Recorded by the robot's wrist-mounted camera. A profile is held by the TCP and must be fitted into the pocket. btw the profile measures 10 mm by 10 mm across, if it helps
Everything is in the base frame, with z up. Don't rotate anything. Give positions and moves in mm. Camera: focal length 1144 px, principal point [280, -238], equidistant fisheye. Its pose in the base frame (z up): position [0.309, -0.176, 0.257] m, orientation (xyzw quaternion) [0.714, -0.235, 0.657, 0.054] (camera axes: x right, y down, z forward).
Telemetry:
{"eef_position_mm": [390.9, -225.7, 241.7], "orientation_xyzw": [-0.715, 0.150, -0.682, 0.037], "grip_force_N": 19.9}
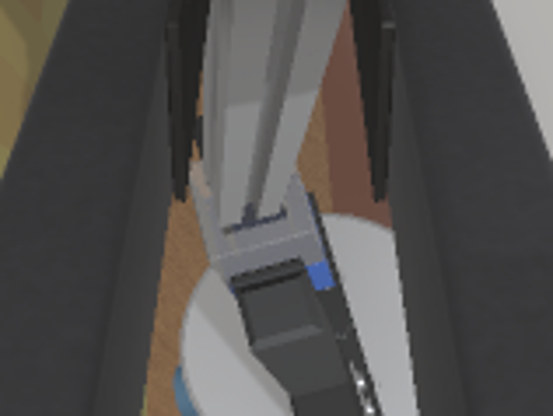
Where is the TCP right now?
[390.9, -225.7, 241.7]
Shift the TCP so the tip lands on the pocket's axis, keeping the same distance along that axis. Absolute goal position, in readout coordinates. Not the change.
[395.1, -223.5, 240.6]
